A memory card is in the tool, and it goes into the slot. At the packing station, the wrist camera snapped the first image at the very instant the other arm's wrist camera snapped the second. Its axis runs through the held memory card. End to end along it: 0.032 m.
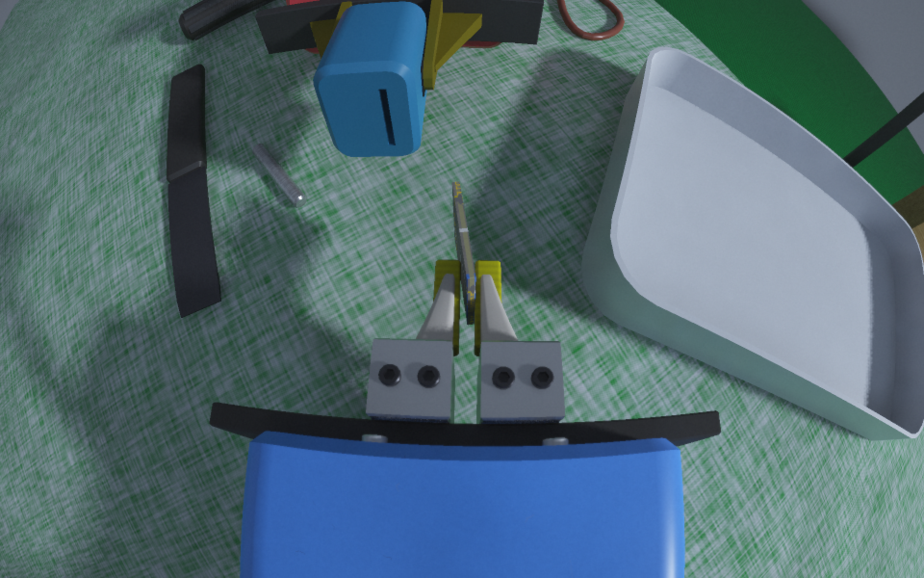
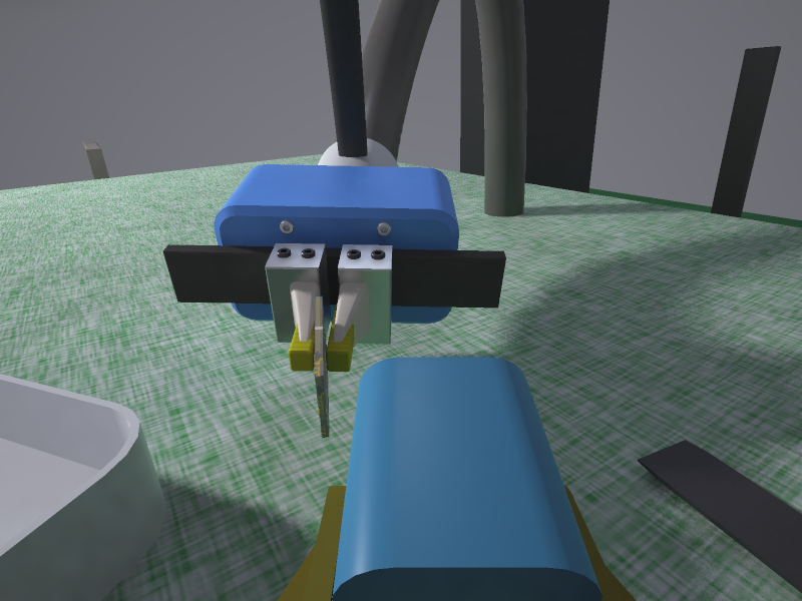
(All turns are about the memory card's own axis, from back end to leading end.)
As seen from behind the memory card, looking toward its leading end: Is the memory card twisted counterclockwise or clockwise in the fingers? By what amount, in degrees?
counterclockwise, 1°
